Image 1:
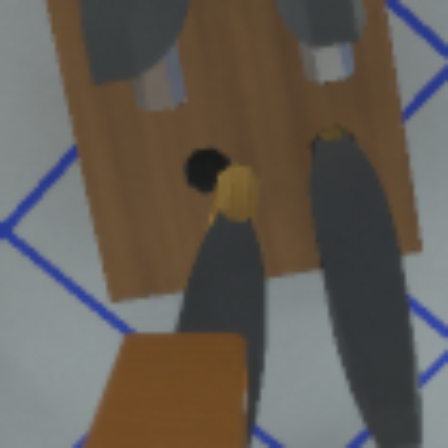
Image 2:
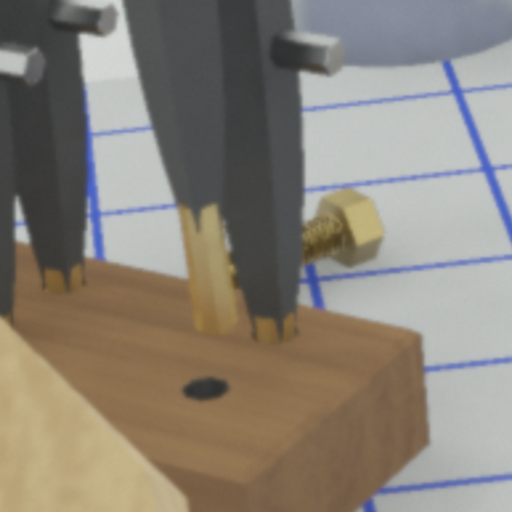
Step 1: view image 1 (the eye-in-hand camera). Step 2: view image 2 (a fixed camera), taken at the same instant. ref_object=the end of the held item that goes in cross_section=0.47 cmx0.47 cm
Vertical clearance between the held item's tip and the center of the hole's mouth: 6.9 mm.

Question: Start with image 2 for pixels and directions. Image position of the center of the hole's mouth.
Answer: (205, 388)

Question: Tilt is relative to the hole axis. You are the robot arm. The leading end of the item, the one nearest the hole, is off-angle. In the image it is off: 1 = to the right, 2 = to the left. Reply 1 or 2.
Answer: 1

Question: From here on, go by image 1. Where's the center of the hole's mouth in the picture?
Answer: (207, 170)

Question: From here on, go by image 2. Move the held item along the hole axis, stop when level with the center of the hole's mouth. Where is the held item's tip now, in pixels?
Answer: (221, 375)

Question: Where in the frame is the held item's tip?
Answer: (216, 325)

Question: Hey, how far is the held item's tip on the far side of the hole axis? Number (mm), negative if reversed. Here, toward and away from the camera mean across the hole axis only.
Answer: 2.9

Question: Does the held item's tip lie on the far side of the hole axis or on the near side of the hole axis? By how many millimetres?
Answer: far side, 2.9 mm

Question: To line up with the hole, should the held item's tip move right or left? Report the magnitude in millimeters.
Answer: left, 2.1 mm

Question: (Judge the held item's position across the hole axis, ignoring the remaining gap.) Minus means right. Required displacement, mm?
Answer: 2.1 mm

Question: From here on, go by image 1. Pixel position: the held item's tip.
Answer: (237, 184)

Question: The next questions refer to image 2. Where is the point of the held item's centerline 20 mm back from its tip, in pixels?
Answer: (195, 179)

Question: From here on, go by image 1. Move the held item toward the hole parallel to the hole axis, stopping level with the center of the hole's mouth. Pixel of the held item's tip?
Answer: (237, 165)

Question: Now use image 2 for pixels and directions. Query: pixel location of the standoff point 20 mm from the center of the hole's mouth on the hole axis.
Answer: (190, 240)

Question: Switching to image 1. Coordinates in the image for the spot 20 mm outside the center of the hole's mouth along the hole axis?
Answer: (205, 231)

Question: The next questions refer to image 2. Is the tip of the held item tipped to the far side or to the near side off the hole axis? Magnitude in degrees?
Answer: far side, 3 deg

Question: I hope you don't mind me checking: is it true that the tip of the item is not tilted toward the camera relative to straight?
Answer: Yes

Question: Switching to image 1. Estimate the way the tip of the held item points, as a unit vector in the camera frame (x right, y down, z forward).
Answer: [0.00, -0.18, 0.98]

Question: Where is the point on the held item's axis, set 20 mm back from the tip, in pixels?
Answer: (227, 250)

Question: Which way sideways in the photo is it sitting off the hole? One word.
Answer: right

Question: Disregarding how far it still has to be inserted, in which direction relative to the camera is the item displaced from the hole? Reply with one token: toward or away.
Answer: toward

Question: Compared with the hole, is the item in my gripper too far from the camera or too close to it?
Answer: It's too close to the camera.
